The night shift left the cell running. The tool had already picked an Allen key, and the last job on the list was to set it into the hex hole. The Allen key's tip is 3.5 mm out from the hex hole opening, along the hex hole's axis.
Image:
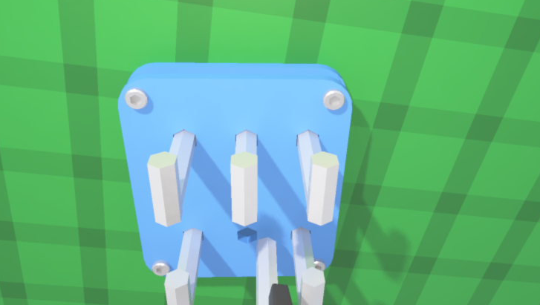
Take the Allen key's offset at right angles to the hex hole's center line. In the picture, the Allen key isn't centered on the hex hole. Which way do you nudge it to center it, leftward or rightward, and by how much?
Leftward, 6 mm
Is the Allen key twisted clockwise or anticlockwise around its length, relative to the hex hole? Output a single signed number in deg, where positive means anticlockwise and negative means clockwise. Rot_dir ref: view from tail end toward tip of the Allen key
-10
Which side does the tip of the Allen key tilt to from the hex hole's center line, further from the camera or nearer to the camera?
nearer
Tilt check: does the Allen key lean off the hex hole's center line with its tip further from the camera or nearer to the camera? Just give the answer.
nearer
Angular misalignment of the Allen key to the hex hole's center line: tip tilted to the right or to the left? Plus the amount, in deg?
0 degrees
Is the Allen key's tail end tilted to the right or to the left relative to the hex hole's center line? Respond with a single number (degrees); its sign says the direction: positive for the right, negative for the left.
0
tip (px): [266, 242]
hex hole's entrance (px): [247, 235]
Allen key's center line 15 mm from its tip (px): [267, 284]
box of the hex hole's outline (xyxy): [237, 227, 257, 243]
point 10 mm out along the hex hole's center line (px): [246, 258]
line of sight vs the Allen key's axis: 52 degrees
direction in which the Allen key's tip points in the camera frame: [-0.03, -0.60, 0.80]
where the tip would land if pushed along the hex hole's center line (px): [265, 234]
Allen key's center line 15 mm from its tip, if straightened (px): [267, 280]
